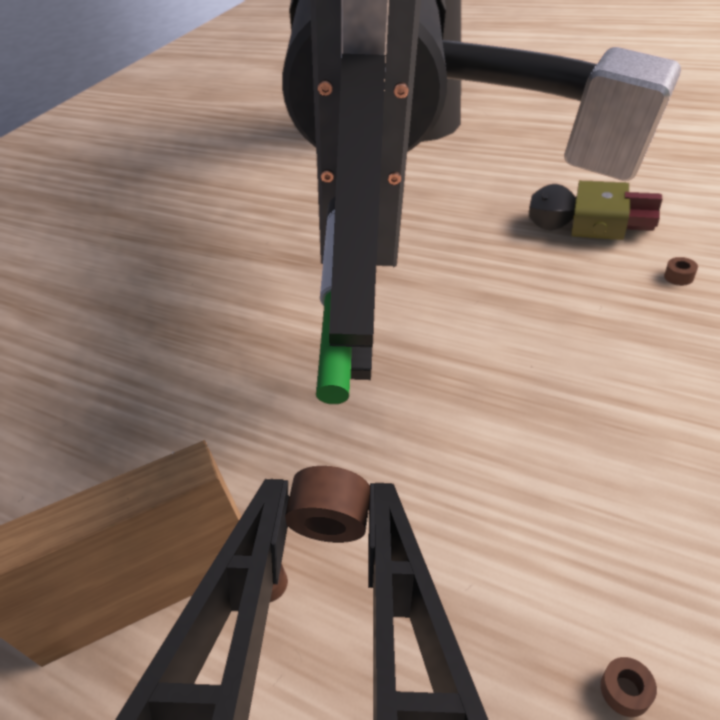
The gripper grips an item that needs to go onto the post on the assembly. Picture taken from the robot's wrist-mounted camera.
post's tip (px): [332, 395]
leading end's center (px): [332, 484]
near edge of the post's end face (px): [333, 385]
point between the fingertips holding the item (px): [329, 500]
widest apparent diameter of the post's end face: 34 px
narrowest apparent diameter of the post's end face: 19 px
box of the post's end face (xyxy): [315, 385, 349, 404]
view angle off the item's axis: 63.7°
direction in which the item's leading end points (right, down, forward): [0.13, -0.77, 0.62]
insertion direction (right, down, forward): [0.03, -0.78, 0.63]
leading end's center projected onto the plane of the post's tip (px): [337, 395]
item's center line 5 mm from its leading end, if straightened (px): [330, 506]

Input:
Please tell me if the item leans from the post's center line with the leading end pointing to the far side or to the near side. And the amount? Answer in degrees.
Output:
0.6° to the near side

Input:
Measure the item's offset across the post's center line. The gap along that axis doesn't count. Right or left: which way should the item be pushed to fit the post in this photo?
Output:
It should be pushed to the left.

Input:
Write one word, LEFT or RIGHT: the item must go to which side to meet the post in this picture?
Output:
LEFT

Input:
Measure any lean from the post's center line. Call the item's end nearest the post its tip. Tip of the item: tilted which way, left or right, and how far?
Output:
5.8° to the right

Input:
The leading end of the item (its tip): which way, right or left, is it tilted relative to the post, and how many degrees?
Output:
Right, 5.8°
